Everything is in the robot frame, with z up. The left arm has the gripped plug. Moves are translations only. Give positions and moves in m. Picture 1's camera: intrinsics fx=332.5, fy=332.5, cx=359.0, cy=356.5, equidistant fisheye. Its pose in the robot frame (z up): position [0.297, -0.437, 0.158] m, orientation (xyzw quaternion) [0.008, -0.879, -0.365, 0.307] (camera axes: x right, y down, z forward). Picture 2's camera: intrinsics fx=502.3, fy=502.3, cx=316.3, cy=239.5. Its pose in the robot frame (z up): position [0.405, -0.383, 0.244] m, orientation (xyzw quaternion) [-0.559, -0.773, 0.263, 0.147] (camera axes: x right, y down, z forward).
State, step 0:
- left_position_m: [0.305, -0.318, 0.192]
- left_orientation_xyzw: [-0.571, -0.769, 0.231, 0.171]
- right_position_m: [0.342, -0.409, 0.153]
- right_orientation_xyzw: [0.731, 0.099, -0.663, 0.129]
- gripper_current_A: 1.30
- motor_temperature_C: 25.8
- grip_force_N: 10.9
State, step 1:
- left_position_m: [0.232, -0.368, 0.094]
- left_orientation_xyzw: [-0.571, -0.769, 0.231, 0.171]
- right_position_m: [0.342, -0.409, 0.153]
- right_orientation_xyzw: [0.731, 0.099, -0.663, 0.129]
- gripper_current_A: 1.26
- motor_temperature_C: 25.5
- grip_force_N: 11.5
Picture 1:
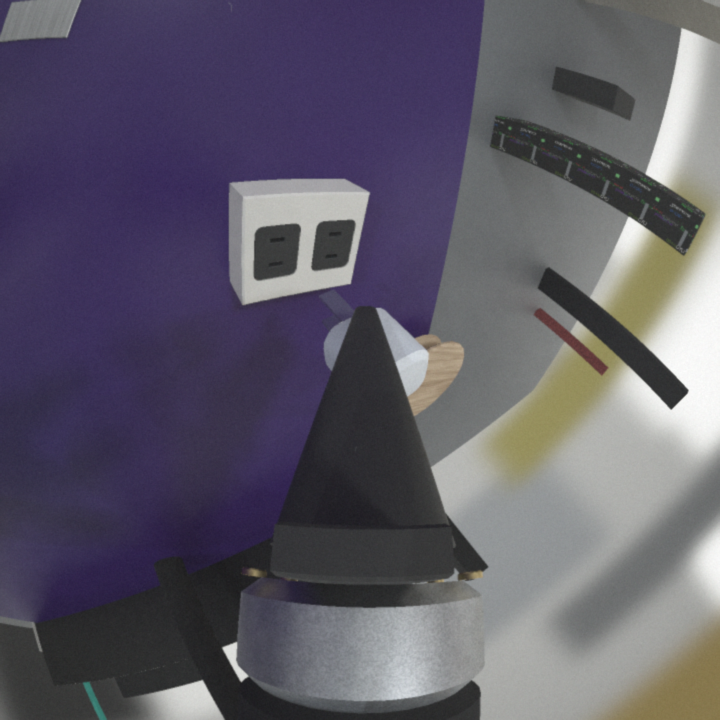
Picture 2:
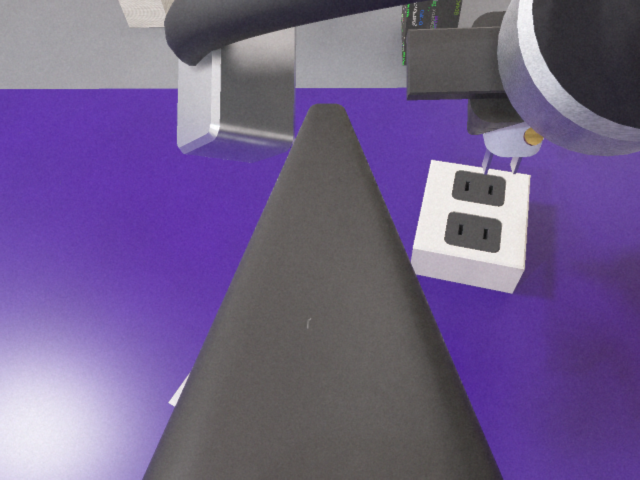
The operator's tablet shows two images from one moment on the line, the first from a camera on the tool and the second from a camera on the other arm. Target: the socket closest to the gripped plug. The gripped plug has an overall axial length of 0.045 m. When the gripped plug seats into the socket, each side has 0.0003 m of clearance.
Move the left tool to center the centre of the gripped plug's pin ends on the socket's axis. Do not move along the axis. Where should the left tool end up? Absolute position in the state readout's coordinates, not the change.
[0.236, -0.371, 0.094]
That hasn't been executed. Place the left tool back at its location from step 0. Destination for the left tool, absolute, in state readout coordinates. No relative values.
[0.305, -0.318, 0.192]
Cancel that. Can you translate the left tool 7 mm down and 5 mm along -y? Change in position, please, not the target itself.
[0.000, -0.005, -0.007]
